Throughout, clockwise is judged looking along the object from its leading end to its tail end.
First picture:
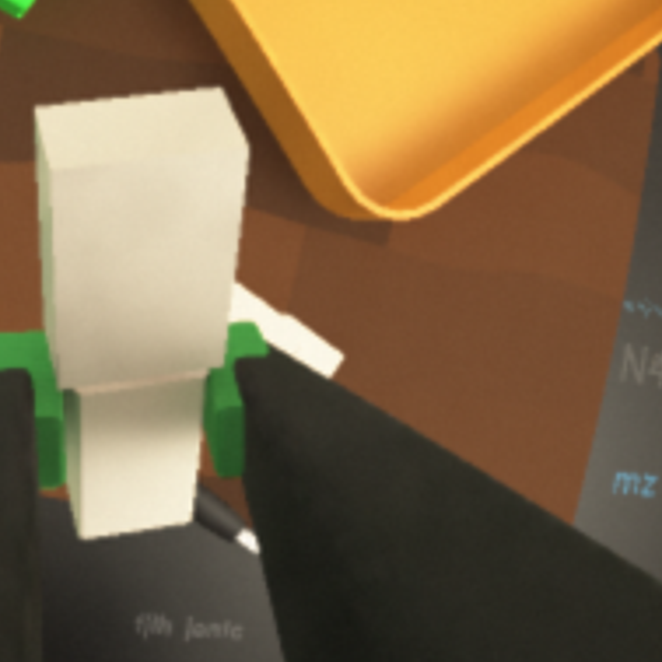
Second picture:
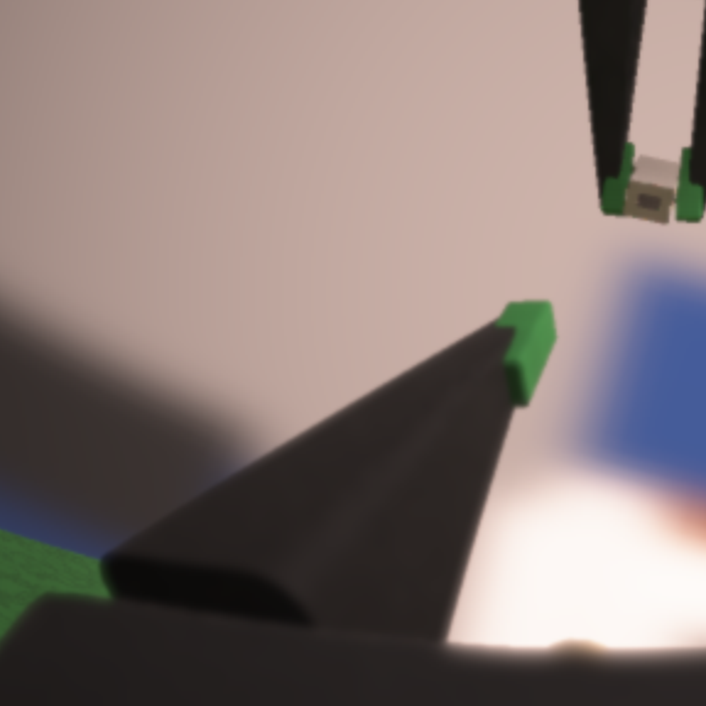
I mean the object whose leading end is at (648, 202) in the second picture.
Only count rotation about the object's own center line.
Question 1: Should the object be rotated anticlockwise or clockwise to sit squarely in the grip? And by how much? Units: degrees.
7° anticlockwise

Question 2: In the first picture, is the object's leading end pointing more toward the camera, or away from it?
Away
